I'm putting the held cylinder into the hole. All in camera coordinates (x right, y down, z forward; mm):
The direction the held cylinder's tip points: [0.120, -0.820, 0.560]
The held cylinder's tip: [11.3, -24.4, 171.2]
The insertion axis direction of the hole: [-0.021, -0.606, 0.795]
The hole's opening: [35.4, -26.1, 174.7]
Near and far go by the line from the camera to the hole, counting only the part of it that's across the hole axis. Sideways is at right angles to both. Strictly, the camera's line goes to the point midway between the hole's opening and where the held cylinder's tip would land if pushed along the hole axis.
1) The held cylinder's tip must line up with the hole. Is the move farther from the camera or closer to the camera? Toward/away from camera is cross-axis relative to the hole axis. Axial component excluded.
farther
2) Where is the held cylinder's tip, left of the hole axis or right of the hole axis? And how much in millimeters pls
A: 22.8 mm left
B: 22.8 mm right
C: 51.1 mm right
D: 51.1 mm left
A
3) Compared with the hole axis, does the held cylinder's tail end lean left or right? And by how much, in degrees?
left, 13°
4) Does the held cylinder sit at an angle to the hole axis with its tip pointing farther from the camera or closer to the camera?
closer
